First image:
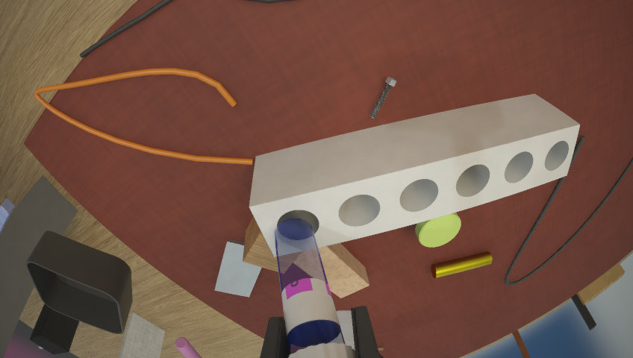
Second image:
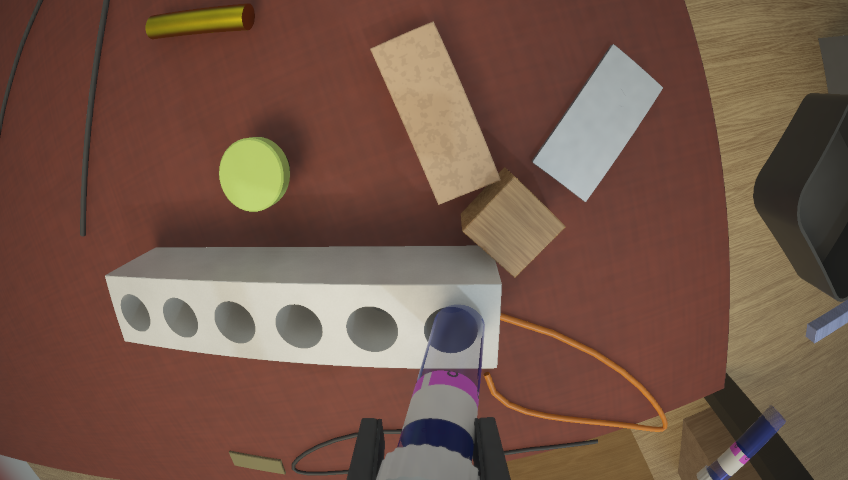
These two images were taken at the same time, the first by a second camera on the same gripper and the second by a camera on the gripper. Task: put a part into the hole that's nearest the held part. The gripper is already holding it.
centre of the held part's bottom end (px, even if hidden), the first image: (293, 233)
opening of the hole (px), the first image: (298, 225)
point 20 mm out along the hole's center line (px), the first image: (299, 251)
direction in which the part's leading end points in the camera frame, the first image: [-0.18, -0.50, 0.85]
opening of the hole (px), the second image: (450, 330)
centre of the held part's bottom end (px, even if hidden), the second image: (459, 325)
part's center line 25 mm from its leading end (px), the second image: (453, 359)
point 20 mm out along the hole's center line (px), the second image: (450, 354)
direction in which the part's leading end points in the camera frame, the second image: [0.17, -0.36, 0.92]
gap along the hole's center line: 1 mm
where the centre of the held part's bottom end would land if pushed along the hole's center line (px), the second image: (459, 323)
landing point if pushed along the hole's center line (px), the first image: (293, 231)
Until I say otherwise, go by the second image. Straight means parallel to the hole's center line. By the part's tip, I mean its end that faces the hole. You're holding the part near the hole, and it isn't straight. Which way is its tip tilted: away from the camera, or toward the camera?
toward
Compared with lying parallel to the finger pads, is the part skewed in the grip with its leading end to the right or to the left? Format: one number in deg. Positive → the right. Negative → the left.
10
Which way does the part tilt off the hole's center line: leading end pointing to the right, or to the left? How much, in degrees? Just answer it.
6° right
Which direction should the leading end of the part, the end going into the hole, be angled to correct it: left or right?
left
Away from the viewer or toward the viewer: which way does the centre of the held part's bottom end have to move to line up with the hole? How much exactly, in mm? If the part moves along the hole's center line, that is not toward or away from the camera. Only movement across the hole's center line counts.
4 mm away
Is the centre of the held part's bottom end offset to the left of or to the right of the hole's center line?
right
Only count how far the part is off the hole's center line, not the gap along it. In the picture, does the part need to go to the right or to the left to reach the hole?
It needs to go to the left.
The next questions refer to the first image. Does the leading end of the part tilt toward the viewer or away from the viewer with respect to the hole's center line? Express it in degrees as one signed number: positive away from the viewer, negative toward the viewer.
5
